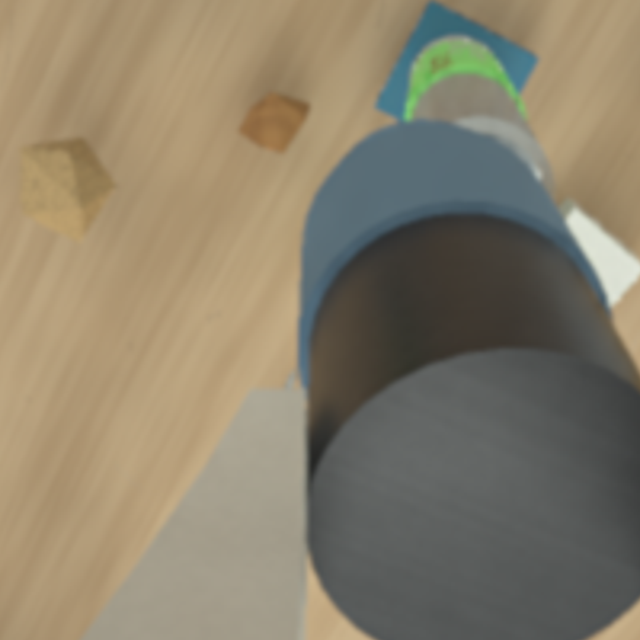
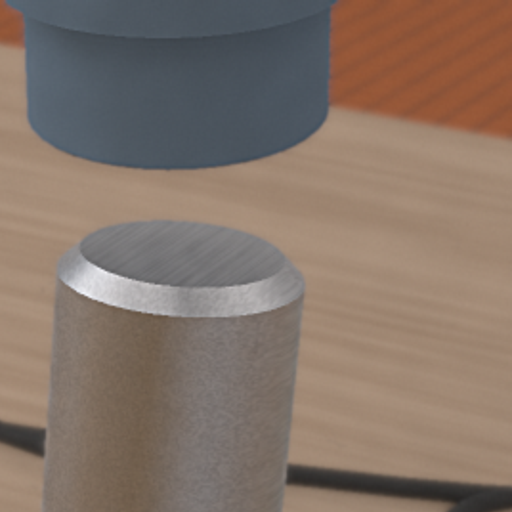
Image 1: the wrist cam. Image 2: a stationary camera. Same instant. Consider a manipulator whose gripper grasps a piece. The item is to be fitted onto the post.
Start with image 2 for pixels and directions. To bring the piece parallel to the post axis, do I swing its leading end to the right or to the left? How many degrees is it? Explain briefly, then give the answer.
Leading end at (177, 112)
10 mm back along its center line: (176, 8)
If it were straight, that would be at (185, 5)
The difference has a component of 9.2 px to the left
At about 11.14 px/mm, that's 9.2 / 11.14 = 0.8 mm
Its back end leans asin(0.8 / 10) = 5° that way, so its leading end points to the right
Answer: left, 5 deg
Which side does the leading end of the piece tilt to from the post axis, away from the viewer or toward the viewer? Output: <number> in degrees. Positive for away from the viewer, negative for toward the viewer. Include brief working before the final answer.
Leading end at (177, 112)
10 mm back along its center line: (176, 8)
If it were straight, that would be at (185, 5)
The difference has a component of 2.7 px toward the viewer
At about 2.67 px/mm, that's 2.7 / 2.67 = 1.0 mm
Its back end leans asin(1.0 / 10) = 6° that way, so its leading end points away from the viewer
Answer: 6
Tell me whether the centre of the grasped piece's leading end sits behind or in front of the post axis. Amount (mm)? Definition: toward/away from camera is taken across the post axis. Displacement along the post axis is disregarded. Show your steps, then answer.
Image 2: leading end at (177, 112), post at (182, 252)
Image 1: leading end at (421, 215), post at (480, 195)
Let g be the gap along the axis, d the offset away from image 2's camera, and s the offset to the right in image 2
s ≈ -1.5 mm
In image 2 it looks 12.7 mm out along the axis: 0.95 g + 0.32 d = 12.7
In image 1 it looks -8.4 mm across the axis (right is positive): -0.95 d + 0.31 s = -8.4
Solving: g = 10.6 mm, d = 8.4 mm
Answer: behind, 8.4 mm
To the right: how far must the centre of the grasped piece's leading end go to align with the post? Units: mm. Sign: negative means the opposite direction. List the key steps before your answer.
Leading end at (177, 112), post at (182, 252)
Gap along the axis ≈ 10.6 mm
Pushed straight on, it lands at (168, 222)
Its miss has a component of 16.0 px to the left
Scale that way ≈ 10.93 px/mm
Offset = 16.0 / 10.93 = 1.5 mm
Answer: 1.5
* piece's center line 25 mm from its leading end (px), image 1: (440, 285)
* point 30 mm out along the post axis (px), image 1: (491, 249)
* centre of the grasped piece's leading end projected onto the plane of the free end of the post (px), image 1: (422, 198)
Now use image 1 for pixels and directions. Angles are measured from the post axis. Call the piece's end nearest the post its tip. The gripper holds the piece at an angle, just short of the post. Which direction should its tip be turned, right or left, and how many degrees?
Right, 6 degrees
